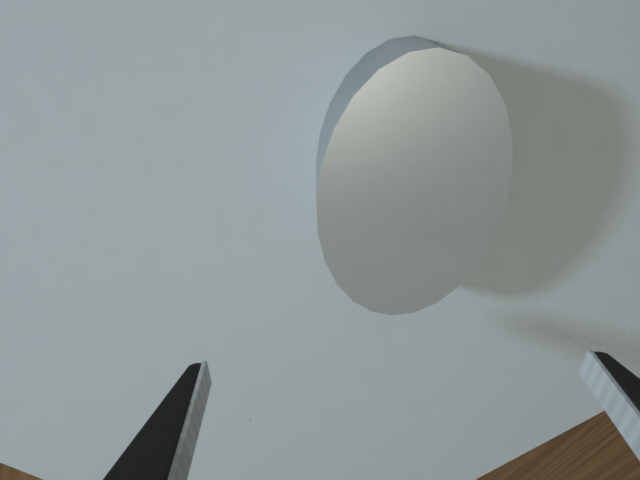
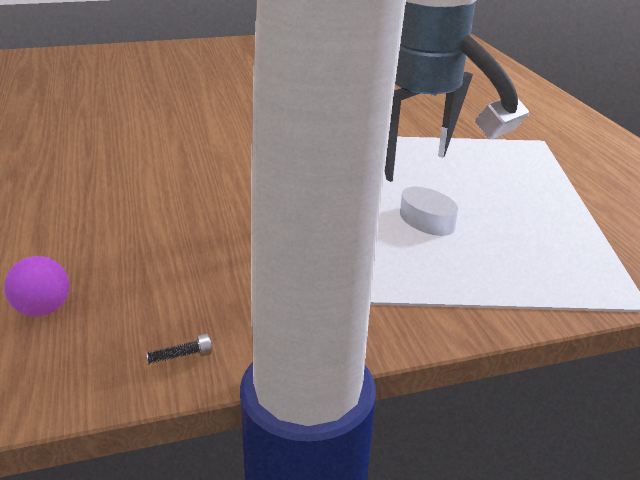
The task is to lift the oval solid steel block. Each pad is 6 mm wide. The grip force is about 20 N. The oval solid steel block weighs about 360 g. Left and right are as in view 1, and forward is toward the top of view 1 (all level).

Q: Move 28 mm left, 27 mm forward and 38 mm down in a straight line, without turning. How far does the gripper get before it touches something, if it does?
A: About 34 mm
